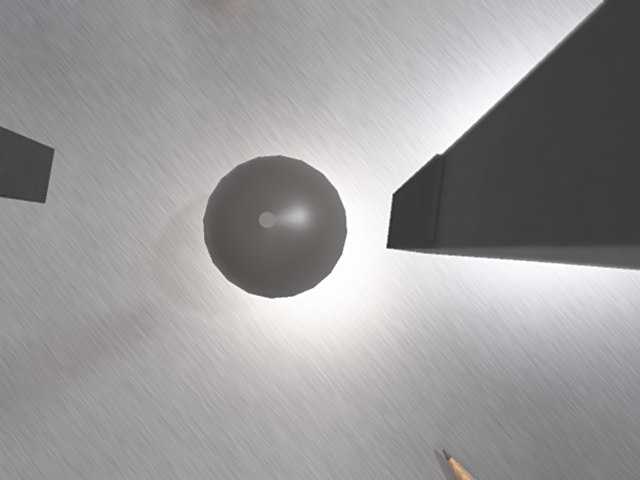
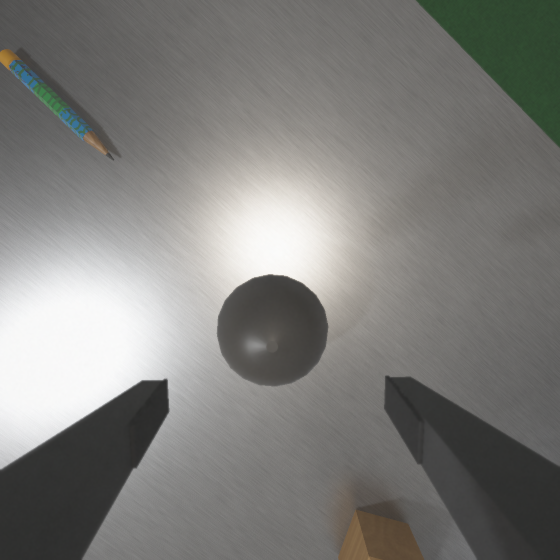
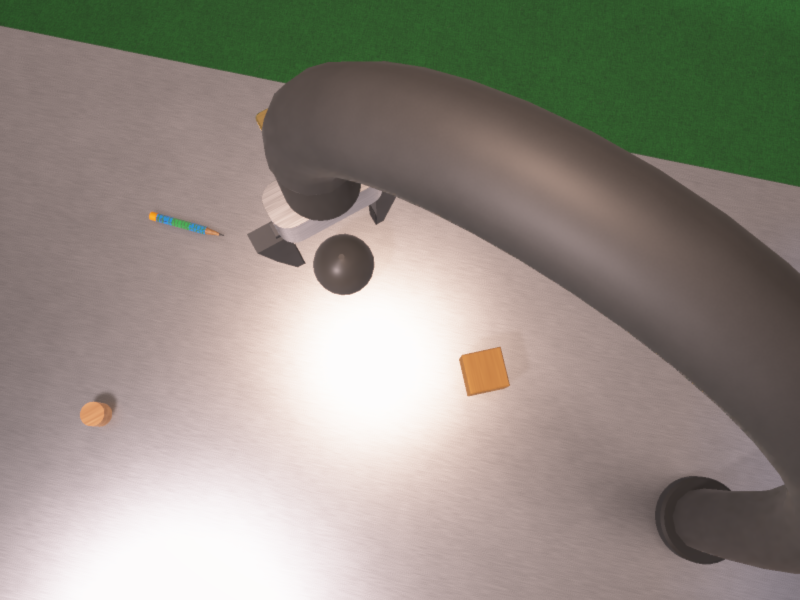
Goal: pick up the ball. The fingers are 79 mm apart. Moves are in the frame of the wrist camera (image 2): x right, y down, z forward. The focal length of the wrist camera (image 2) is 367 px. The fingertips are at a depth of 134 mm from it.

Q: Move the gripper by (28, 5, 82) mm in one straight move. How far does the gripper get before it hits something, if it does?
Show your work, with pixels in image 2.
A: Path of the gripper's tip: (276, 393) to (326, 359)
Height above the table: 127 mm to 47 mm
After 69 mm, a finger hits the ball at (245, 354).
Answer: About 69 mm

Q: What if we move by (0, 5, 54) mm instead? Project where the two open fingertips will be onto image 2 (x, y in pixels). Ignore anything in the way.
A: (200, 372) and (354, 370)

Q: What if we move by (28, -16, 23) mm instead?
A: (250, 339) and (433, 337)
